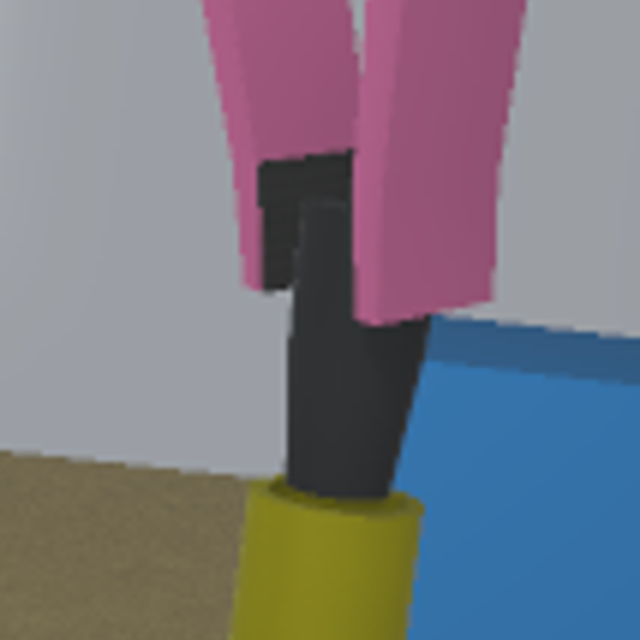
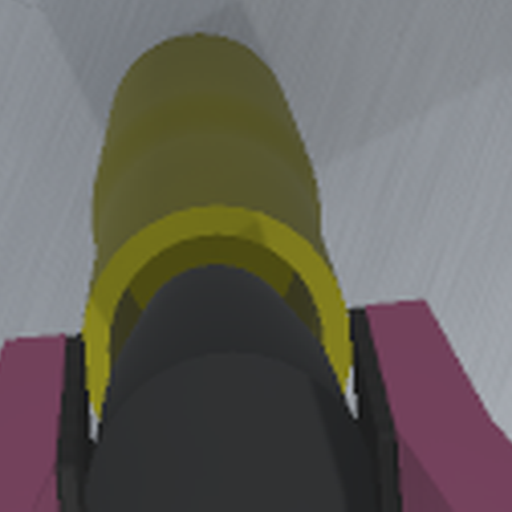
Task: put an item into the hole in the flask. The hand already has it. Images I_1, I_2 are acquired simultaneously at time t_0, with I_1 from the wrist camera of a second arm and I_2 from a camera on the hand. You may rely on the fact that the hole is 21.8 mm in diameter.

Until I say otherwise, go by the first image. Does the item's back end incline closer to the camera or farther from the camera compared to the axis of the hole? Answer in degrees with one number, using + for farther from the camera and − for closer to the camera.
0
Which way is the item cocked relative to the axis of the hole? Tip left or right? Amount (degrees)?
0°
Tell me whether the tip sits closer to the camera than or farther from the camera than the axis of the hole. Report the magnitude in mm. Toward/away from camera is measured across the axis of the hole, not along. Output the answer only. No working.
0.1 mm farther
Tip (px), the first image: [337, 488]
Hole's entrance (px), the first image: [336, 495]
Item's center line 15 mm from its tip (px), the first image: [350, 393]
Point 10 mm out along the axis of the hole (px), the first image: [345, 432]
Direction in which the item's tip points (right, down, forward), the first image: [-0.13, 0.99, 0.00]
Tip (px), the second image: [216, 349]
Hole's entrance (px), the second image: [216, 347]
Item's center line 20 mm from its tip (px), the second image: [222, 410]
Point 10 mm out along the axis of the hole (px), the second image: [218, 375]
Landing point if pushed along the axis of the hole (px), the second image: [215, 346]
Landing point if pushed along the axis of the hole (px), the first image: [336, 495]
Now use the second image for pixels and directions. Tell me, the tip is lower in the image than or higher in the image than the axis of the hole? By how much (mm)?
0.0 mm
